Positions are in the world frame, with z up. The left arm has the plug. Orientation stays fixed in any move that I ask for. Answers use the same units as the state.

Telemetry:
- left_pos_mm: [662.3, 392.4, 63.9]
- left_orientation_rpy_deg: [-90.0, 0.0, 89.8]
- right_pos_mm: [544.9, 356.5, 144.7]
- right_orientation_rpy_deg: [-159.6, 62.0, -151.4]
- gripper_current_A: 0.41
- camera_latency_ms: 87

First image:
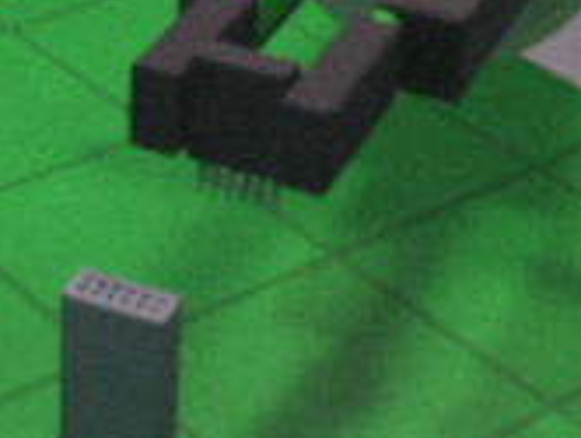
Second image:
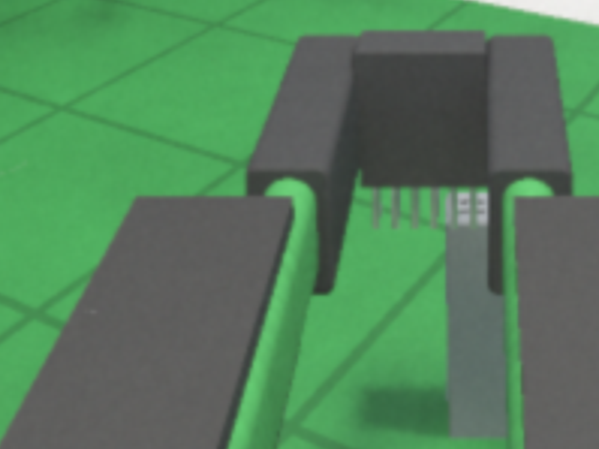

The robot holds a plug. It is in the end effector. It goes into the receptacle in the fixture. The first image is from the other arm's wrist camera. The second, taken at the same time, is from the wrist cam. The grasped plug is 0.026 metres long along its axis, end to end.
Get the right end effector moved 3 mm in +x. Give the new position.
[547.9, 356.5, 144.7]

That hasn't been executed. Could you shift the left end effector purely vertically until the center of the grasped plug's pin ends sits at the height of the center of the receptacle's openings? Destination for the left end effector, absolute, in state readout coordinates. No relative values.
[662.3, 392.4, 53.7]
